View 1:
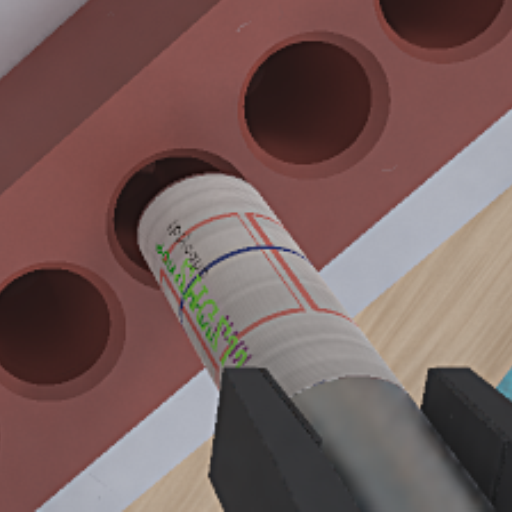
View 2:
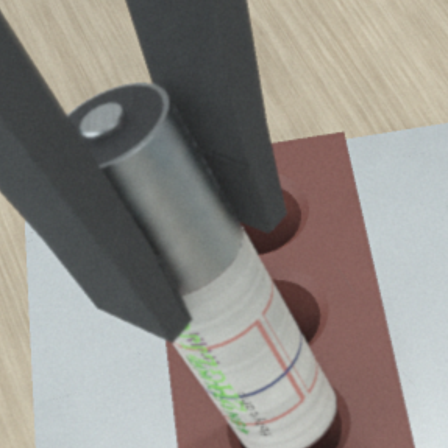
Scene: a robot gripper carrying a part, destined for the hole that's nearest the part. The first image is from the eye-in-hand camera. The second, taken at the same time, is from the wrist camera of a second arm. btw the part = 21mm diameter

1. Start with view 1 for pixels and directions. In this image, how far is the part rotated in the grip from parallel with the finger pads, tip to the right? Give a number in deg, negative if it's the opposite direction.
-1

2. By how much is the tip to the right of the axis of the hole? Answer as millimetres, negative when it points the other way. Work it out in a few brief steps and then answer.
Tip at (199, 223), hole at (181, 220)
Gap along the axis ≈ 5.1 mm
Pushed straight in, it lands at (186, 212)
Its miss has a component of 4.9 px to the right
Scale that way ≈ 5.87 px/mm
Offset = 4.9 / 5.87 = 0.8 mm
So: 0.8

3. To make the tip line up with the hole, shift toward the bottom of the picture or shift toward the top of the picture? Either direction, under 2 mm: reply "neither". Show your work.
Tip at (199, 223), hole at (181, 220)
Gap along the axis ≈ 5.1 mm
Pushed straight in, it lands at (186, 212)
Its miss has a component of 8.1 px toward the top of the picture
Scale that way ≈ 5.65 px/mm
Offset = 8.1 / 5.65 = 1.4 mm
So: neither

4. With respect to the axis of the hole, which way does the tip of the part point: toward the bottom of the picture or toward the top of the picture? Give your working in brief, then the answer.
Tip at (199, 223)
50 mm back along its center line: (359, 471)
If it were straight, that would be at (372, 366)
The difference has a component of 115.8 px toward the bottom of the picture
At about 7.54 px/mm, that's 115.8 / 7.54 = 15.4 mm
Its tail end leans asin(15.4 / 50) = 18° that way, so its tip points toward the top of the picture
So: Up

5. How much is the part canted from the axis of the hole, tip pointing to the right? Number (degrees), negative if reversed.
-1

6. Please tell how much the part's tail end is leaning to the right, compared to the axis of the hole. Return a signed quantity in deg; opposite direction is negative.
1
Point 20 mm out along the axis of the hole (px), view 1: (234, 266)
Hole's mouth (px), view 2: (289, 424)
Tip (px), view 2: (288, 417)
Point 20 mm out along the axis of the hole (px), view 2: (274, 369)
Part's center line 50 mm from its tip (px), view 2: (169, 228)
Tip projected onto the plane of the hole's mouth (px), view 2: (292, 430)
